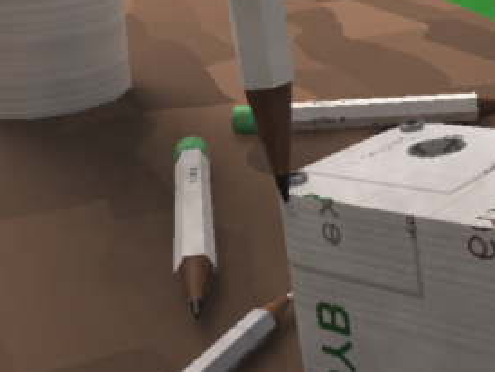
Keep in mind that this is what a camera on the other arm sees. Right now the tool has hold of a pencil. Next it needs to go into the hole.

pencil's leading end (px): [286, 202]
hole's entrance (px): [436, 147]
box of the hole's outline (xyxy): [406, 138, 467, 157]
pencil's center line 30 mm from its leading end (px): [262, 51]
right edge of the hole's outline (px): [466, 142]
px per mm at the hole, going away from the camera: 1.4
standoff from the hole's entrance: 1.6 mm
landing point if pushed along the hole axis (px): [287, 210]
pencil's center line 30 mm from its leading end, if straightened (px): [264, 50]
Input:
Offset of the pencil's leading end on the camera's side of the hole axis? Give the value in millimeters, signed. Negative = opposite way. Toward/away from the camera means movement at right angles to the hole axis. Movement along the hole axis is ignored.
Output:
26.0
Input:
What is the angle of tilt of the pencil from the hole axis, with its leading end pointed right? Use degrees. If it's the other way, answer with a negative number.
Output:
0.7
